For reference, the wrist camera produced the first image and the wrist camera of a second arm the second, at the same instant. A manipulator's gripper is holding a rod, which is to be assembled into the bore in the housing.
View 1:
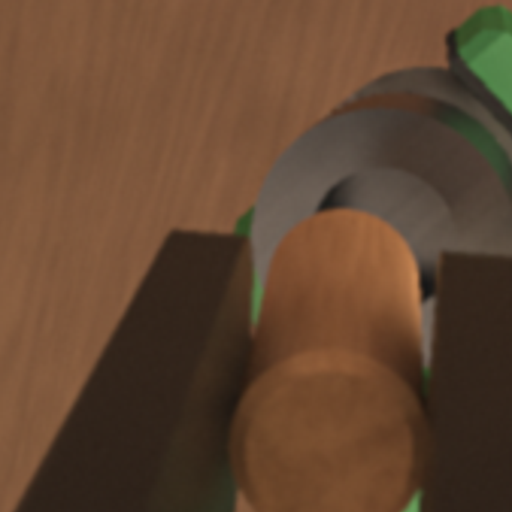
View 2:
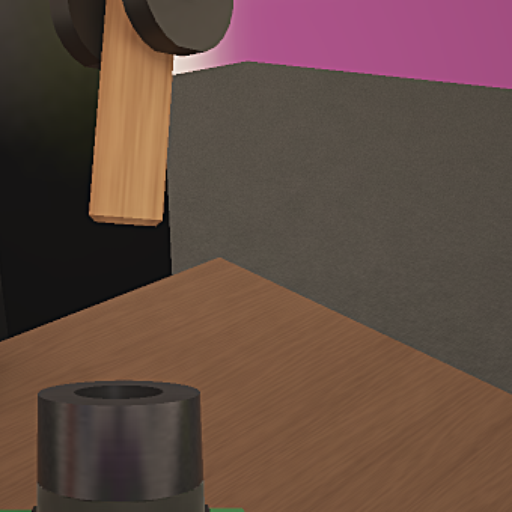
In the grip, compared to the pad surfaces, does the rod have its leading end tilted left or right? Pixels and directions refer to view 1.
left
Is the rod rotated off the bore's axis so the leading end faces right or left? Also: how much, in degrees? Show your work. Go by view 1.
Leading end at (343, 280)
30 mm back along its center line: (334, 392)
If it were straight, that would be at (265, 381)
The difference has a component of 67.2 px right
At about 16.03 px/mm, that's 67.2 / 16.03 = 4.2 mm
Its tail end leans asin(4.2 / 30) = 8° that way, so its leading end points left
Answer: left, 8°
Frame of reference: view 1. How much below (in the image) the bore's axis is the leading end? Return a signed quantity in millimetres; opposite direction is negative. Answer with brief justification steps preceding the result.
Leading end at (343, 280), bore at (383, 241)
Gap along the axis ≈ 24.2 mm
Pushed straight in, it lands at (387, 221)
Its miss has a component of 19.3 px up in the image
Scale that way ≈ 11.36 px/mm
Offset = 19.3 / 11.36 = 1.7 mm
Answer: -1.7
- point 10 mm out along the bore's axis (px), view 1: (366, 264)
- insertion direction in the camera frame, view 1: [0.12, -0.13, 0.98]
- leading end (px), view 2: (125, 223)
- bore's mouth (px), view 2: (118, 391)
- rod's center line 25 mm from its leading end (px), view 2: (137, 64)
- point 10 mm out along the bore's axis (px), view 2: (117, 319)
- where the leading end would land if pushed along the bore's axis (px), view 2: (128, 390)
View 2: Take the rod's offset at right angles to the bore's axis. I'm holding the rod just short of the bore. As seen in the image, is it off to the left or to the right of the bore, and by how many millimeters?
To the right, 1.4 mm
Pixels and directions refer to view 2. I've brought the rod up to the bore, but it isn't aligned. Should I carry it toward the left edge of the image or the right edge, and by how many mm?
The left edge, 1.4 mm
